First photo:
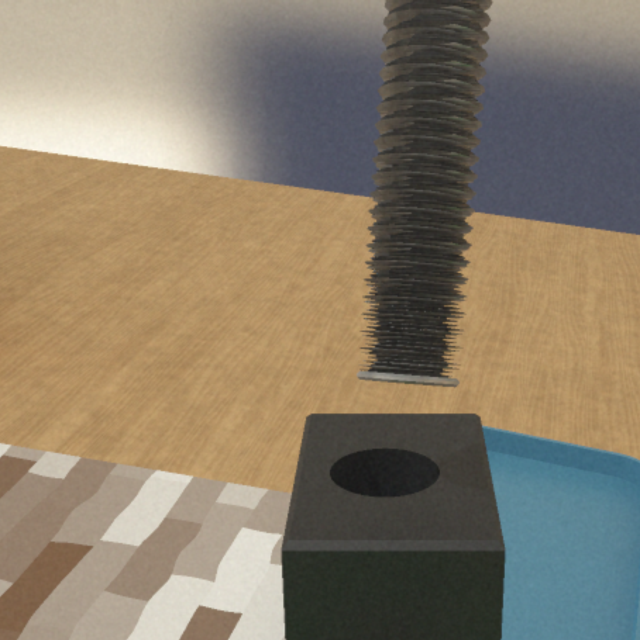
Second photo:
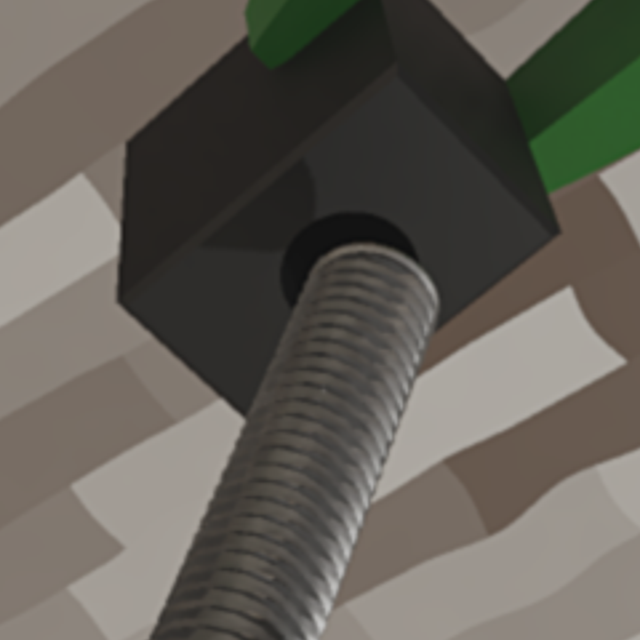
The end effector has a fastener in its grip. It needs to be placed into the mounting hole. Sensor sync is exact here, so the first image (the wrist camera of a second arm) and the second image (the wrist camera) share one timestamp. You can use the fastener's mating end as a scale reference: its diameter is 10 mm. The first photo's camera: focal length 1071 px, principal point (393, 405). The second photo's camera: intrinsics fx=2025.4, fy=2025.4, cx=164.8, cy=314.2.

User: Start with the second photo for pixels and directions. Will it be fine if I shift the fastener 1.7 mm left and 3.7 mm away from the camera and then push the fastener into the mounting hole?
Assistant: No. Tilt the fastener's tail end 20° right and 8° toward the camera, pivoting on its tip. Then make that move, and push it straight in.
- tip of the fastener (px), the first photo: (407, 383)
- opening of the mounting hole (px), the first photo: (384, 471)
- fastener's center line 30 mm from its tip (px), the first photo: (433, 60)
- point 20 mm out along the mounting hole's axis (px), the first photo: (384, 279)
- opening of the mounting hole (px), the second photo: (349, 274)
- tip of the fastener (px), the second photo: (375, 294)
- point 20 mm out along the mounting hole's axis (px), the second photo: (370, 404)
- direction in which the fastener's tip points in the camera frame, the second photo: [0.32, -0.61, 0.73]
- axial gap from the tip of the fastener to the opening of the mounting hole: 10.9 mm
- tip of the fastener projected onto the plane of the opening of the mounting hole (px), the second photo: (363, 229)
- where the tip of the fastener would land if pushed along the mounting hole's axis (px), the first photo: (407, 487)
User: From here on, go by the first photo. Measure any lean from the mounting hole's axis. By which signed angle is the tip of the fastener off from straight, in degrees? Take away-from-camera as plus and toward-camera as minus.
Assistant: -21°
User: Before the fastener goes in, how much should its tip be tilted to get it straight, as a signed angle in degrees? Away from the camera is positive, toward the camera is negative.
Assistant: +21°
